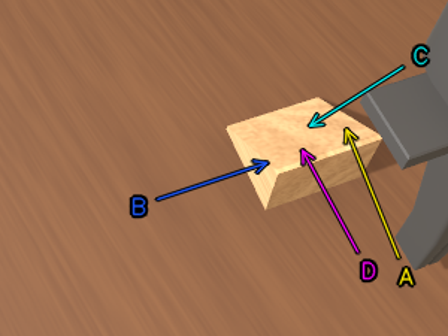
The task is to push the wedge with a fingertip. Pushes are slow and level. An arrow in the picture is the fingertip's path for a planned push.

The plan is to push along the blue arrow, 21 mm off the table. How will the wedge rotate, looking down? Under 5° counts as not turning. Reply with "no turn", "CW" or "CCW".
no turn
